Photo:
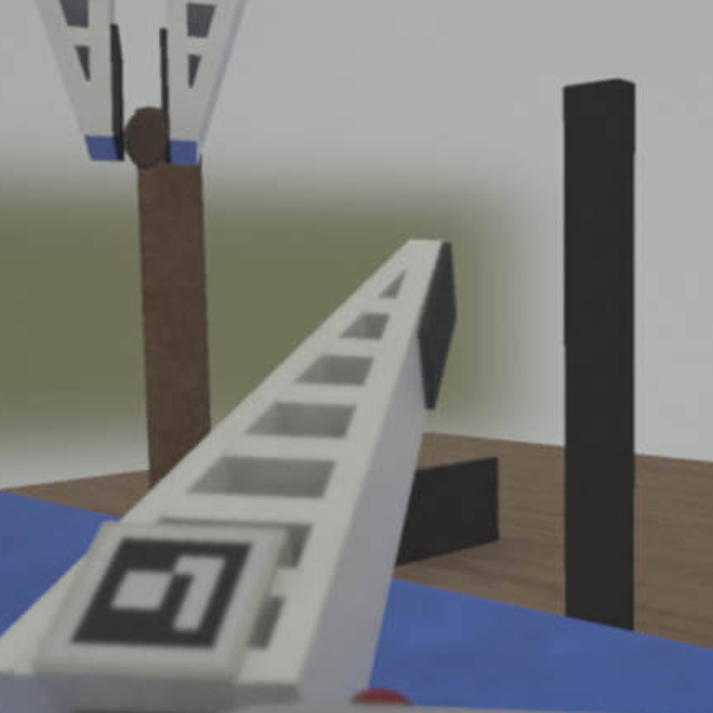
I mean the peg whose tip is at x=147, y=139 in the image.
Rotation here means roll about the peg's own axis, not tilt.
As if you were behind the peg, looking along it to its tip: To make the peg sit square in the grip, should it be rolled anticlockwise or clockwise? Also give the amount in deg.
Clockwise, 11 deg
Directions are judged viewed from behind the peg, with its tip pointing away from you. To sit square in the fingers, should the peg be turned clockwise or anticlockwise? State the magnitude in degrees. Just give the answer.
Clockwise, 11 deg
